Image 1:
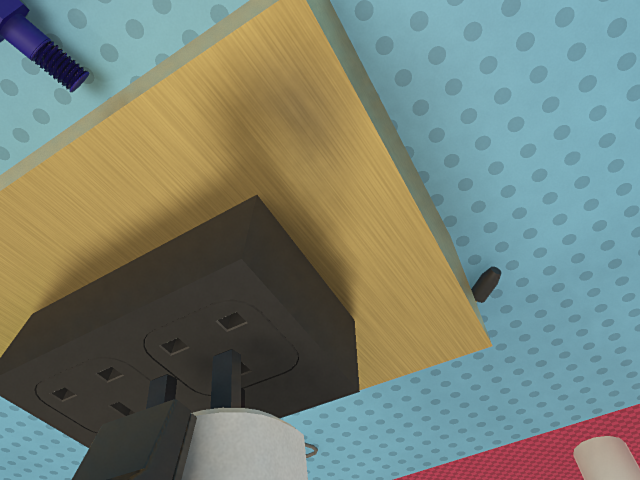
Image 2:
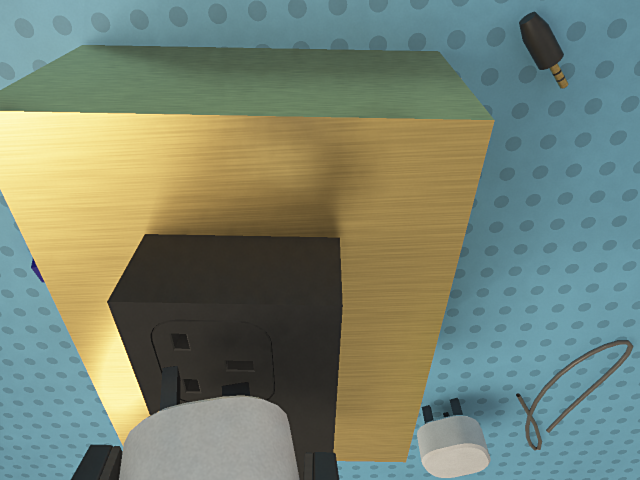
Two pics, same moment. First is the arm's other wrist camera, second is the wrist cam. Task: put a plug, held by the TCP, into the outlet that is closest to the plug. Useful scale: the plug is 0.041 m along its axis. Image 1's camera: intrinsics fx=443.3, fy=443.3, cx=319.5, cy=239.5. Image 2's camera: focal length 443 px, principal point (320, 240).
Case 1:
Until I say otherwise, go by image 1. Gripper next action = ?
Tilt the plug's back end 10 degrees to the left and 9 degrees nearer to the camera, pivoting on its leading end. Then slide it straight in.
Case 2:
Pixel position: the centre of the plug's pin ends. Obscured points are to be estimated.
(216, 377)
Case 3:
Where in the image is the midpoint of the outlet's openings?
(221, 352)
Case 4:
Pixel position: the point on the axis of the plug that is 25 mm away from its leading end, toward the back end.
(212, 470)
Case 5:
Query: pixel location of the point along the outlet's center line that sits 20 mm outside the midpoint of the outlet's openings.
(208, 411)
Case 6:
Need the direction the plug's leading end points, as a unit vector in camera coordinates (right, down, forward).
[-0.11, -0.74, 0.66]
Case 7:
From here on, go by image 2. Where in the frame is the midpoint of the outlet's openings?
(216, 365)
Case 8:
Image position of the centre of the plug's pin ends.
(210, 390)
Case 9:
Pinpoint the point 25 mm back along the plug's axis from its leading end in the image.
(213, 473)
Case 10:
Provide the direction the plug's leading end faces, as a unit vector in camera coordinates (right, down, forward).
[-0.23, -0.58, 0.78]
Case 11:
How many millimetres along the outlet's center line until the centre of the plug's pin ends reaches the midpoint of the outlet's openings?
9.2 mm
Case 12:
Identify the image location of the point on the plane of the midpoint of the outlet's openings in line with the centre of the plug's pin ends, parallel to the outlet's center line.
(216, 365)
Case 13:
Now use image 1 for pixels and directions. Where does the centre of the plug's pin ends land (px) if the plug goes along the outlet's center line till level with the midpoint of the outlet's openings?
(222, 352)
